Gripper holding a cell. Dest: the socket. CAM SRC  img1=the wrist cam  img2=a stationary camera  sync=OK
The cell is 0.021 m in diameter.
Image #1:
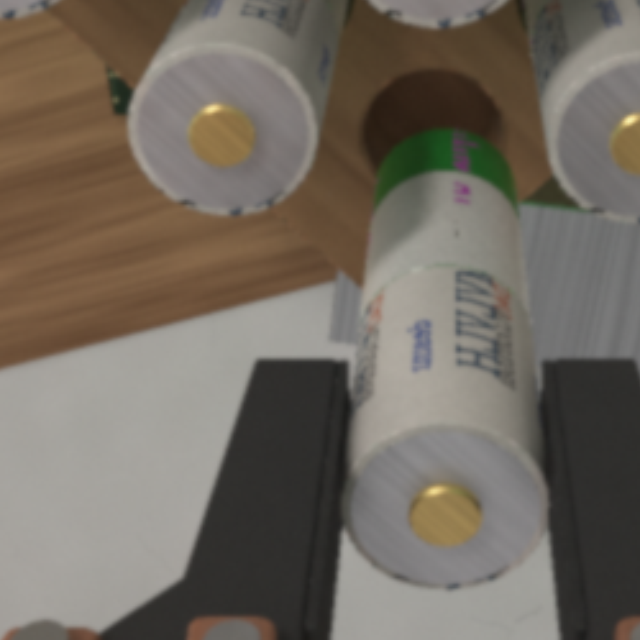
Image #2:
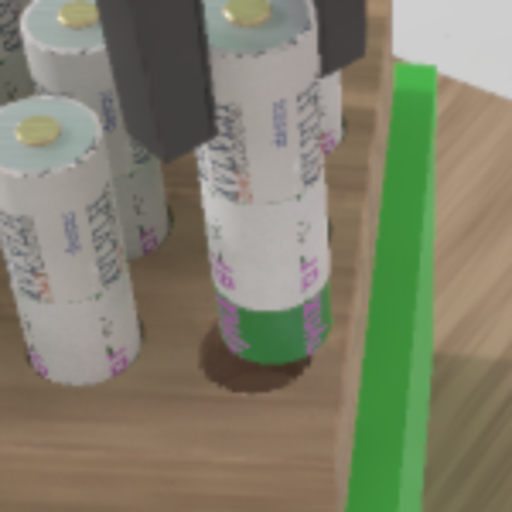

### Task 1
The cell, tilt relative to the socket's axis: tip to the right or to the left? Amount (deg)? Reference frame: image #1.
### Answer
0 degrees
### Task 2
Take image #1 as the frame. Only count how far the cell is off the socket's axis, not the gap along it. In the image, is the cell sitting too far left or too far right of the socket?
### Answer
Right
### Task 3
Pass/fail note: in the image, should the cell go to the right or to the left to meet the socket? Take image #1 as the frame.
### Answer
To the left
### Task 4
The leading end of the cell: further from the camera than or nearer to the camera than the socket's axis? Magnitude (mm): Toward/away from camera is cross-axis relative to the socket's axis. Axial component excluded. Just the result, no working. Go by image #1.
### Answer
Further, 4.8 mm
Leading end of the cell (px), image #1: (445, 192)
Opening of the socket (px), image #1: (433, 136)
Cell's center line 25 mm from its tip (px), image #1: (445, 279)
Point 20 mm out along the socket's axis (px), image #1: (431, 195)
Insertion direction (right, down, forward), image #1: [0.00, -0.39, 0.92]
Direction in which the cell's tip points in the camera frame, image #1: [0.00, -0.39, 0.92]
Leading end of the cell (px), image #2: (275, 323)
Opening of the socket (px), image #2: (255, 348)
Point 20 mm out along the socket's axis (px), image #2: (247, 274)
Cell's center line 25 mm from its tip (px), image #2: (267, 225)
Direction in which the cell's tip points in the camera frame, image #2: [-0.03, 0.68, 0.74]
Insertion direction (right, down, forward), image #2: [-0.03, 0.68, 0.74]
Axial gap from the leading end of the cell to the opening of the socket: 9.4 mm
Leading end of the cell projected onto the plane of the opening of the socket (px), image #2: (279, 357)
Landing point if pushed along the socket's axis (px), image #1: (445, 164)
